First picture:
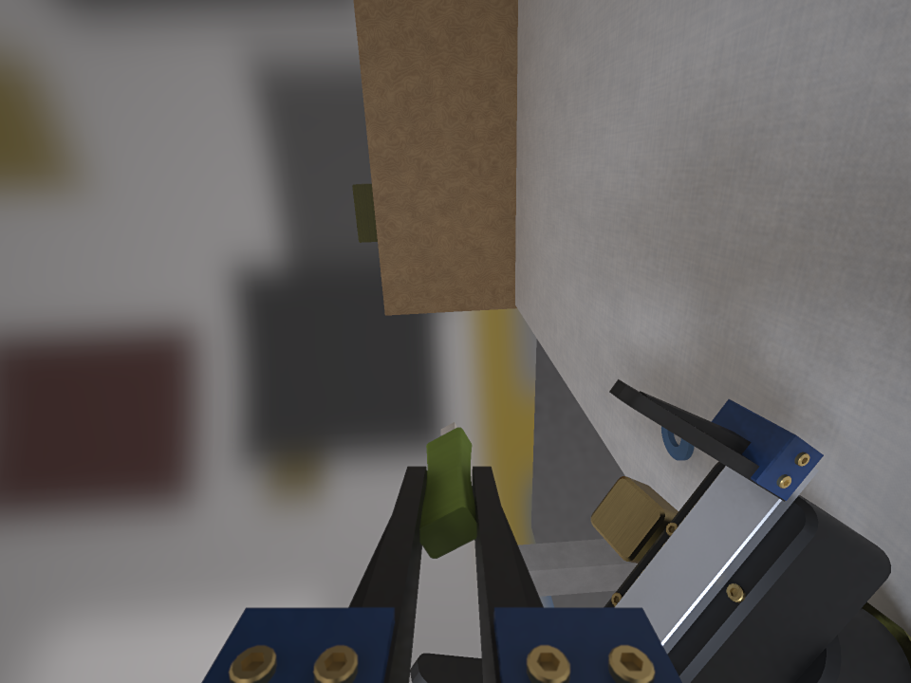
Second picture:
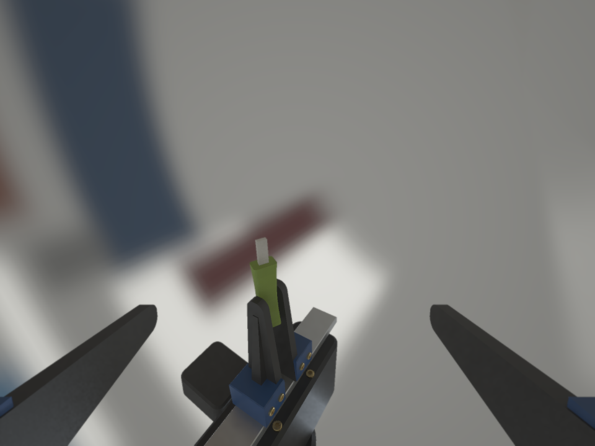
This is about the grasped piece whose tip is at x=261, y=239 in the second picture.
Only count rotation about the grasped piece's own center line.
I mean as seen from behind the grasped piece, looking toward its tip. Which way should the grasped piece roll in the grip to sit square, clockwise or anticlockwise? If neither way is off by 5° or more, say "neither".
clockwise
